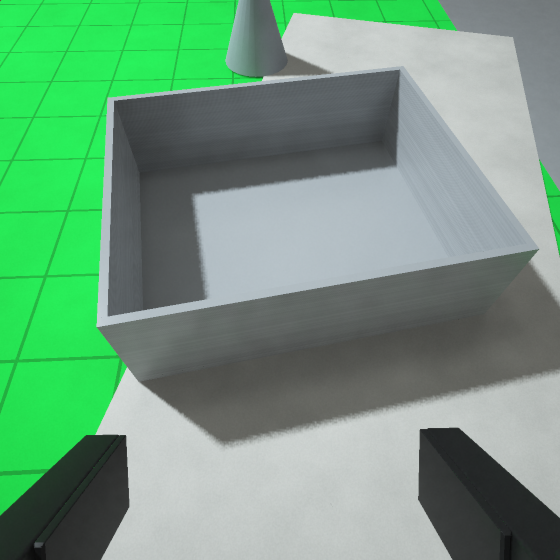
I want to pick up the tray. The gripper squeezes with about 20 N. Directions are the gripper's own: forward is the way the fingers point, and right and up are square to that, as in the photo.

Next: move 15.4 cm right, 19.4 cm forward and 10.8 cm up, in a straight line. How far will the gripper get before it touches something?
About 8.4 cm

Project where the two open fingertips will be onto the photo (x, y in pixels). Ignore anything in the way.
(426, 177) and (533, 177)
